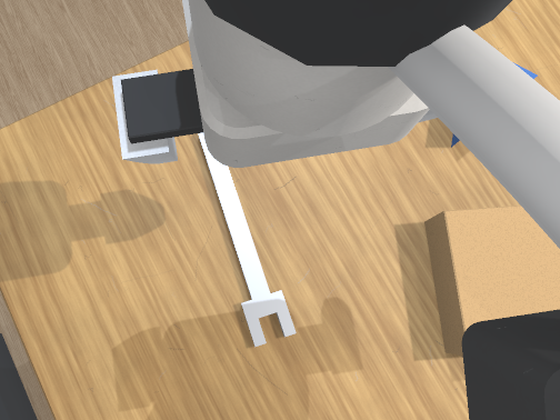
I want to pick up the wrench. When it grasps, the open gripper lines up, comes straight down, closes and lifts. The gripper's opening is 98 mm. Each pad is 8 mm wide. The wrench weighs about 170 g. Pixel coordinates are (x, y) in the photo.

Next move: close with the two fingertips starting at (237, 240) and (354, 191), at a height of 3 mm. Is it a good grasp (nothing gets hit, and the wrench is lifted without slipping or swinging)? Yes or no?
No
